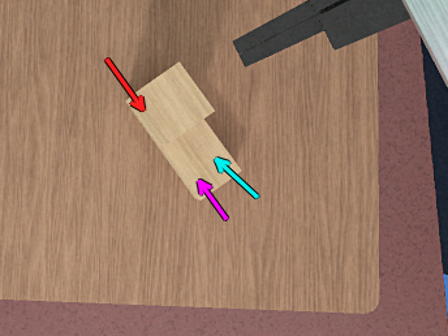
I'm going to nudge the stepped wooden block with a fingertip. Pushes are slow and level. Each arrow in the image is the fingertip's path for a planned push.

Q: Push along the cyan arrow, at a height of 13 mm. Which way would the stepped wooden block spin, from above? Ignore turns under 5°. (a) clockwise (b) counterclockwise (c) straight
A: c
